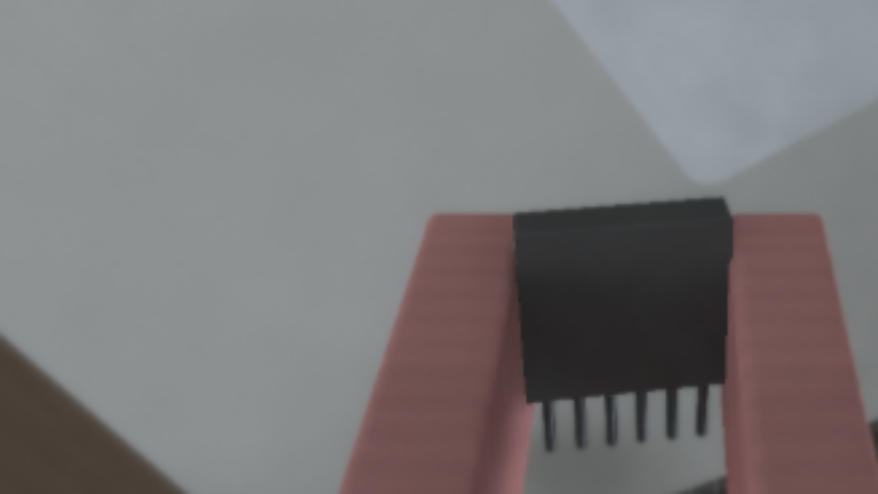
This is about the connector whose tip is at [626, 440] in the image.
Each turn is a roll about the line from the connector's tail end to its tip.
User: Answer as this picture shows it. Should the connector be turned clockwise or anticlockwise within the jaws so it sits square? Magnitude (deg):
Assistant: Clockwise, 9°

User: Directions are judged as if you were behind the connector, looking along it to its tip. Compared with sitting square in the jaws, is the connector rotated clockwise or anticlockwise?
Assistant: Anticlockwise
